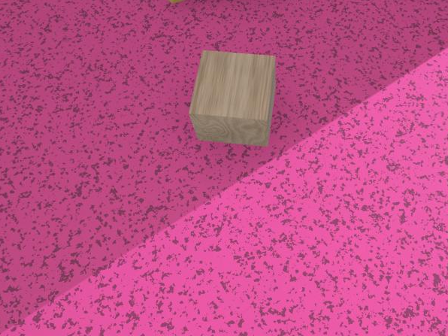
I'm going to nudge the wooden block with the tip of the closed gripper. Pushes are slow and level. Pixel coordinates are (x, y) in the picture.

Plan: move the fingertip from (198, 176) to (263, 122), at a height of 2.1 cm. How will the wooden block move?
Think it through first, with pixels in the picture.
In the picture, it goes mostly right.
The center of mass is at (235, 99).
The push's line passes below the center of mass.
Pushing right, below the center of mass, turns it counterclockwise.
Answer: It slides, and turns counterclockwise by about 25° (seen from above).
